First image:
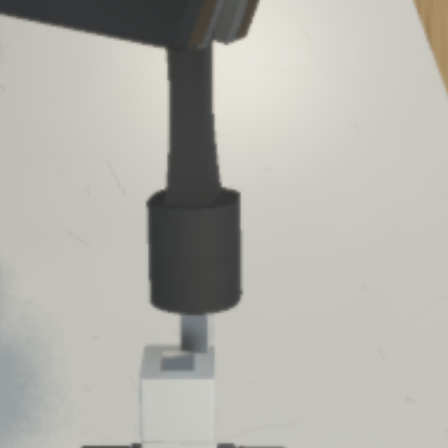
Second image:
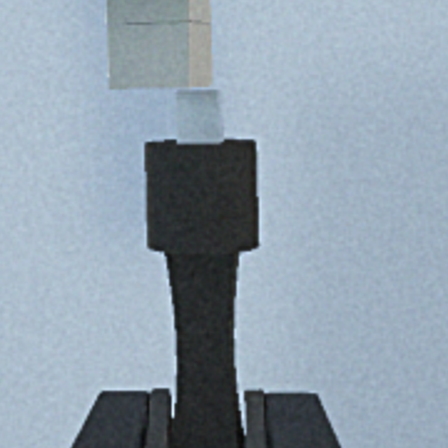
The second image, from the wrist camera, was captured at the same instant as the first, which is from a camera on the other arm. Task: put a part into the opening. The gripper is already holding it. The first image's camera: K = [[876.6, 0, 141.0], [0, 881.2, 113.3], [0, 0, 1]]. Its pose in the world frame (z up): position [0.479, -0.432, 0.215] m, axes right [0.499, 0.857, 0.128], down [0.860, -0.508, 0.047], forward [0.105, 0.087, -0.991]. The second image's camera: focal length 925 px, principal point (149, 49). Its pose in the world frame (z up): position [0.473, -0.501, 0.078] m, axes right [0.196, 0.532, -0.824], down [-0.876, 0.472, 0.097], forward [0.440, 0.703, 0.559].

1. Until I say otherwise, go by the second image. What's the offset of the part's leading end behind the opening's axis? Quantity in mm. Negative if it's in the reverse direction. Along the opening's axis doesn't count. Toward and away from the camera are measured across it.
0.7
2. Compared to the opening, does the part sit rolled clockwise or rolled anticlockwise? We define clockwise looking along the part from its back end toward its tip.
clockwise
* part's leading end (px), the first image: (197, 344)
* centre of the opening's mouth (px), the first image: (177, 361)
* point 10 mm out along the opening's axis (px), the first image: (175, 263)
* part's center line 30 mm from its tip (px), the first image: (190, 54)
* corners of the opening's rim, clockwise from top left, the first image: (162, 351), (194, 351), (193, 370), (160, 370)
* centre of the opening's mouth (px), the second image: (161, 87)
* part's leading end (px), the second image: (199, 90)
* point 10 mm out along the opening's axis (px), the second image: (163, 187)
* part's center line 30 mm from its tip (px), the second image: (206, 389)
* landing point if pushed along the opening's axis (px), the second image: (198, 86)
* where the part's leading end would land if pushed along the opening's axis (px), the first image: (197, 348)
